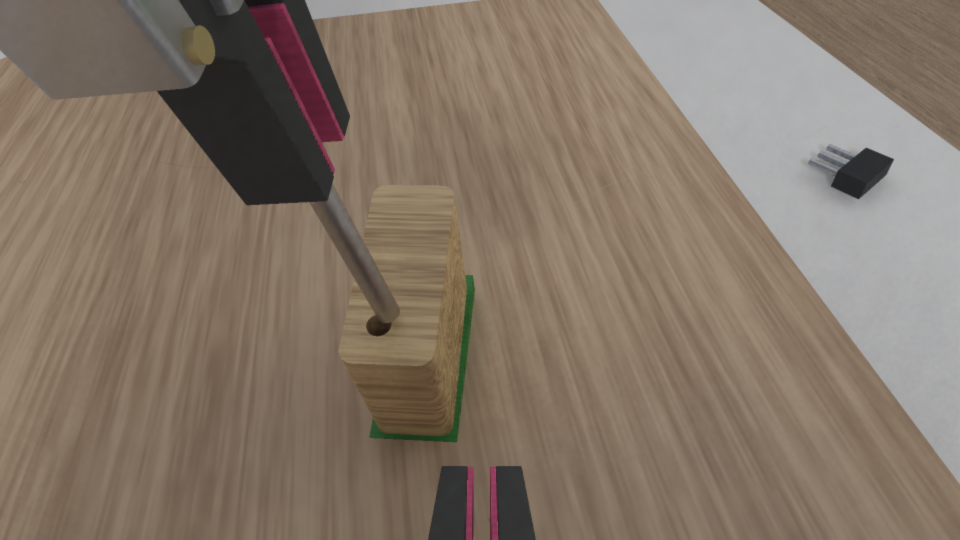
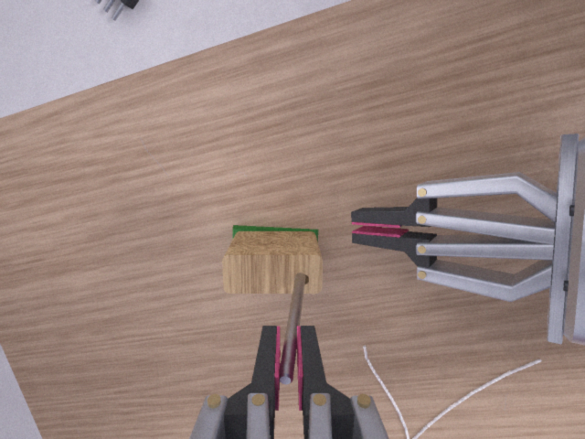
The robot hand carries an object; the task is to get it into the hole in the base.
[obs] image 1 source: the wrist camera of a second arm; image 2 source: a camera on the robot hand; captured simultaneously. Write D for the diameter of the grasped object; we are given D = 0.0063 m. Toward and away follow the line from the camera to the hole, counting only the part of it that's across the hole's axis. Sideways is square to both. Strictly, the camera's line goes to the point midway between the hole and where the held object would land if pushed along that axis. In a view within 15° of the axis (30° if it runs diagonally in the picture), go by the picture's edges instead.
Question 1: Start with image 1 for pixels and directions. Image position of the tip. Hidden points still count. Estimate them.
(389, 315)
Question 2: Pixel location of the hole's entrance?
(378, 325)
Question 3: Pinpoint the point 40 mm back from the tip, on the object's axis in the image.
(328, 206)
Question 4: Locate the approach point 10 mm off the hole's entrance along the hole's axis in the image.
(371, 305)
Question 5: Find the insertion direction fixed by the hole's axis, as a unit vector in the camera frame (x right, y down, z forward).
[0.06, 0.56, 0.82]
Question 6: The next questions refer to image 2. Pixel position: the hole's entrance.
(303, 279)
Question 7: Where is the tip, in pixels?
(300, 276)
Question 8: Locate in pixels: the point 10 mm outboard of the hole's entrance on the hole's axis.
(304, 286)
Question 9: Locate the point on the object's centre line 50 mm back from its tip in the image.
(291, 335)
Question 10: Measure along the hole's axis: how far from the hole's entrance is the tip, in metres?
0.002 m
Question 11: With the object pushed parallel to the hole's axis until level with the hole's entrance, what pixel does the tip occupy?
(300, 275)
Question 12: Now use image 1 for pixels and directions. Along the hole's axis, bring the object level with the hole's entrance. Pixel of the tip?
(391, 318)
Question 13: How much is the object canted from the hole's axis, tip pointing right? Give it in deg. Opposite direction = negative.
+7
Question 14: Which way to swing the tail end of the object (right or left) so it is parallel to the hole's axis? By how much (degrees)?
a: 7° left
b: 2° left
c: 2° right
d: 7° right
d
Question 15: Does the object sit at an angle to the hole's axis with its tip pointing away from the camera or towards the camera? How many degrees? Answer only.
towards, 11°
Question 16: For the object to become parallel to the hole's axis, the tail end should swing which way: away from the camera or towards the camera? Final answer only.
towards
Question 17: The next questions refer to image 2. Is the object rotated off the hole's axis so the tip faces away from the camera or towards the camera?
towards
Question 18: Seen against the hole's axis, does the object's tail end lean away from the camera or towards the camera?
away
